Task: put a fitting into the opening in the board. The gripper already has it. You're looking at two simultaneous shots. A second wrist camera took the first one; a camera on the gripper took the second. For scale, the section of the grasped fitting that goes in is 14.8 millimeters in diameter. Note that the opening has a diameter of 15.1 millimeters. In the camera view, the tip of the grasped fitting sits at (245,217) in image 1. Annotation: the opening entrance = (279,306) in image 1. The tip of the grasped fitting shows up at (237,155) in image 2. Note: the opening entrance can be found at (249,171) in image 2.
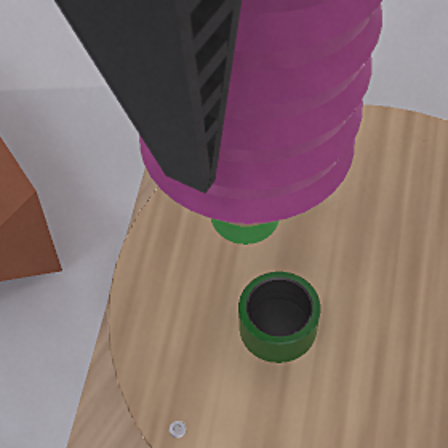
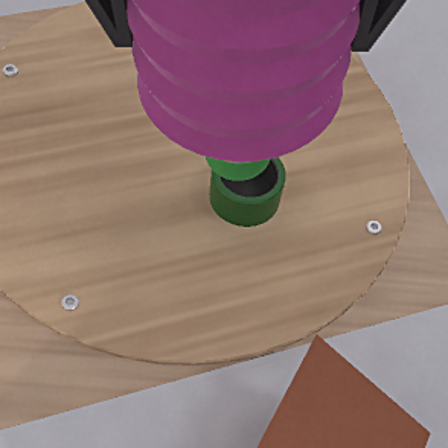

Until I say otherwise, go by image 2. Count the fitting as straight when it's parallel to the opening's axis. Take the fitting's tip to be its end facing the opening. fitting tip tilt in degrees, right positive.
4
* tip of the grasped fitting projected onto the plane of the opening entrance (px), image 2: (229,208)
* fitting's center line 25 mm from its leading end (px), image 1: (247,130)
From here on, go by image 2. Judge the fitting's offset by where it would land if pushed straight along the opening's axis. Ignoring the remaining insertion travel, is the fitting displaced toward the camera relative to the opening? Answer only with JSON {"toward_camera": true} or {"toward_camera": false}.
{"toward_camera": true}
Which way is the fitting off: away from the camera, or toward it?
toward
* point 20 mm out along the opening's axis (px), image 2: (258,120)
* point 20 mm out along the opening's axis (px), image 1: (282,261)
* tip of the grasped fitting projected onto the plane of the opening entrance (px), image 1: (246,269)
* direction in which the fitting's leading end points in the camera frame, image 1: [-0.02, 0.42, 0.91]
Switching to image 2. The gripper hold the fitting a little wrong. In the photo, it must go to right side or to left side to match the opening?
Right side
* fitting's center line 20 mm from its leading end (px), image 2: (240,91)
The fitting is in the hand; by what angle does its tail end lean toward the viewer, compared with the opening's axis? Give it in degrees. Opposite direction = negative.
1
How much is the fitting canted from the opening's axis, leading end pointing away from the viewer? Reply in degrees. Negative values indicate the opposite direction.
1
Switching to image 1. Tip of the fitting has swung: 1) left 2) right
1
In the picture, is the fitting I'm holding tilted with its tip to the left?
Yes
